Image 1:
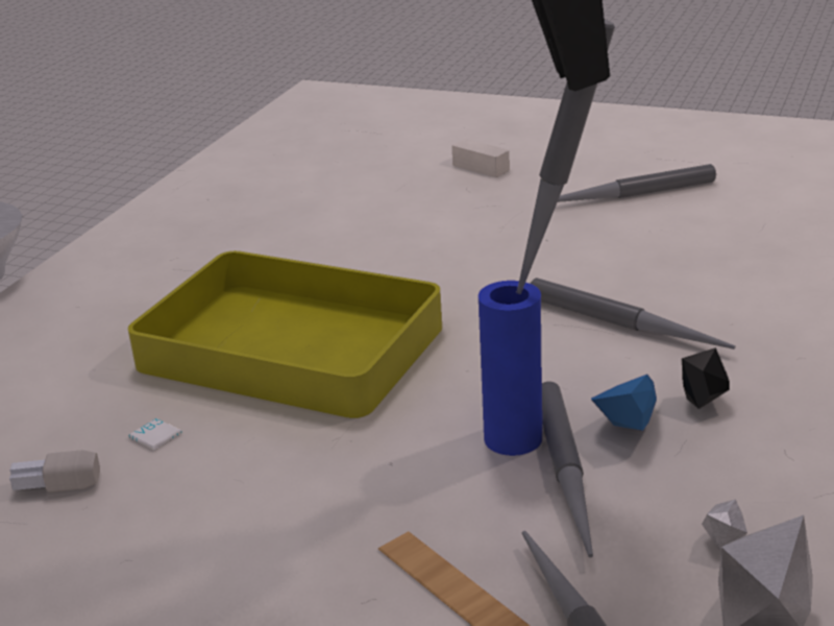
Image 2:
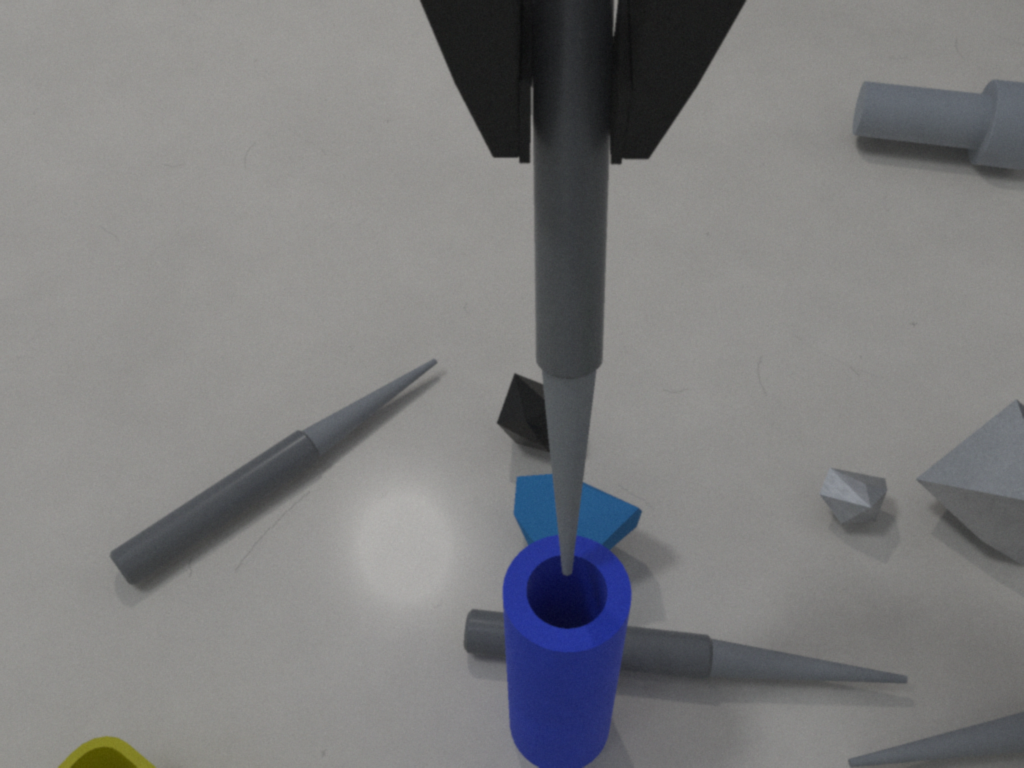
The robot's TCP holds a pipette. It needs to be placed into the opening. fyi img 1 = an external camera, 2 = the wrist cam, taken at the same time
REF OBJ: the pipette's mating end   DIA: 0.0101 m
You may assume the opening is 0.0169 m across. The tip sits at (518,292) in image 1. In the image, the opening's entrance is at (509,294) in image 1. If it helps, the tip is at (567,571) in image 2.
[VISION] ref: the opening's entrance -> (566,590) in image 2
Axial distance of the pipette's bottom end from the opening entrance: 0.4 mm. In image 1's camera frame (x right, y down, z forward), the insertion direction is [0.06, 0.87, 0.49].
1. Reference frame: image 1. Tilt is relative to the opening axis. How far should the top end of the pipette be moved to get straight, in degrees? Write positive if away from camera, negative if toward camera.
-5°
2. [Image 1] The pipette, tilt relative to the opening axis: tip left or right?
left
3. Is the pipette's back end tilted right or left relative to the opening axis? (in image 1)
right
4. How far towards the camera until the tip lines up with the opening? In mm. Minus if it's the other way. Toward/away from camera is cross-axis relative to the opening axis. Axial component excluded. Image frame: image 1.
0.8
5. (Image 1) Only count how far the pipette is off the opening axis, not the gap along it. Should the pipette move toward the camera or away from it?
toward
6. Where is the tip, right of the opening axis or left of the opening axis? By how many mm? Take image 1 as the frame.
right, 4.1 mm
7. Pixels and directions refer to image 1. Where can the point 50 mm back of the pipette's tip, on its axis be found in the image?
(551,184)
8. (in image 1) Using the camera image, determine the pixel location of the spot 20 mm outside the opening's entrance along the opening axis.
(508,252)
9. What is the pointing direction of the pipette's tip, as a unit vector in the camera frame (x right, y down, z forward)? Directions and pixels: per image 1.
[-0.23, 0.88, 0.42]
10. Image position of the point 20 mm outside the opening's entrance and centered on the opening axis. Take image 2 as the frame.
(569,542)
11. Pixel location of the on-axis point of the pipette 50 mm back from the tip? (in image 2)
(569,371)
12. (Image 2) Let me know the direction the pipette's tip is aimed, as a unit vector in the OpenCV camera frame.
[0.02, 0.83, 0.55]
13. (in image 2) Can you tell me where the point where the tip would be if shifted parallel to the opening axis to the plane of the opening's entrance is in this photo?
(567,572)
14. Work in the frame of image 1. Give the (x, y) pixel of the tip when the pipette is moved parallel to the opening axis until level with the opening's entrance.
(518,293)
